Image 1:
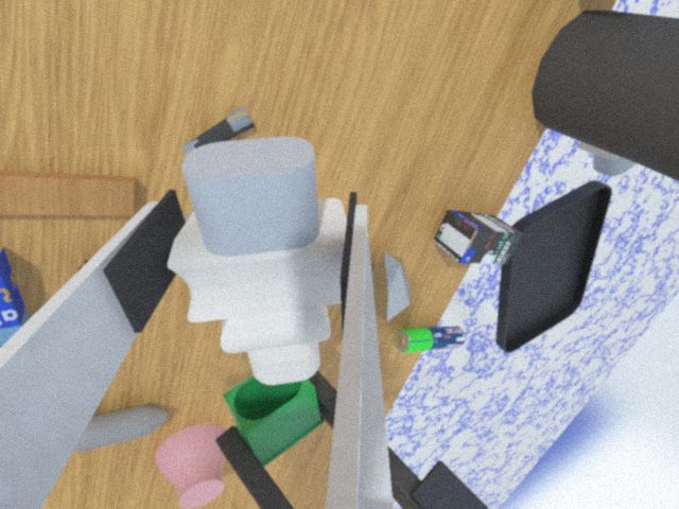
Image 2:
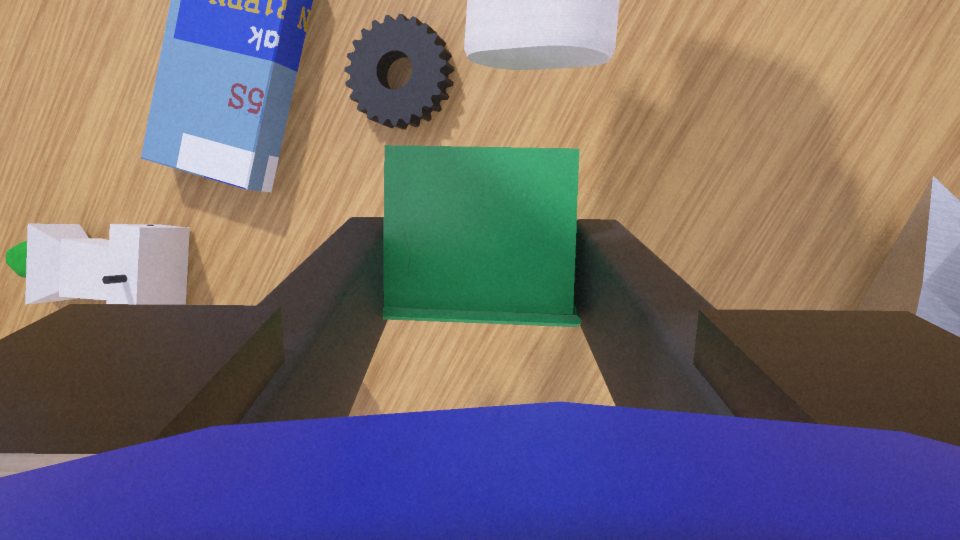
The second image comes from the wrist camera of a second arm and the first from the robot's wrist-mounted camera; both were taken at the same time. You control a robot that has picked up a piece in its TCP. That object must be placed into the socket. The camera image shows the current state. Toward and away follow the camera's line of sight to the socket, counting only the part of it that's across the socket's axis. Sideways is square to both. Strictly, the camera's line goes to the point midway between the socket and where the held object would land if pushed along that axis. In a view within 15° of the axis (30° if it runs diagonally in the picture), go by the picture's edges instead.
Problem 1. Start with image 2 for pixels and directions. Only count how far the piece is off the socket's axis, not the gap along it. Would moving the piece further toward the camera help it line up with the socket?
No

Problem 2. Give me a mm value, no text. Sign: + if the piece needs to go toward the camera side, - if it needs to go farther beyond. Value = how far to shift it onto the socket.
-6.3

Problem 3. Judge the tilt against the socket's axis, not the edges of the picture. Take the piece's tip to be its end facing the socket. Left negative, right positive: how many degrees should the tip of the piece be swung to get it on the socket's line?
3°

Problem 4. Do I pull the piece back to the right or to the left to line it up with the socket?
left

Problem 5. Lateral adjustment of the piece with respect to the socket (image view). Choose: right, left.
Left

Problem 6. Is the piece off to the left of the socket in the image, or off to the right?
It's off to the right.
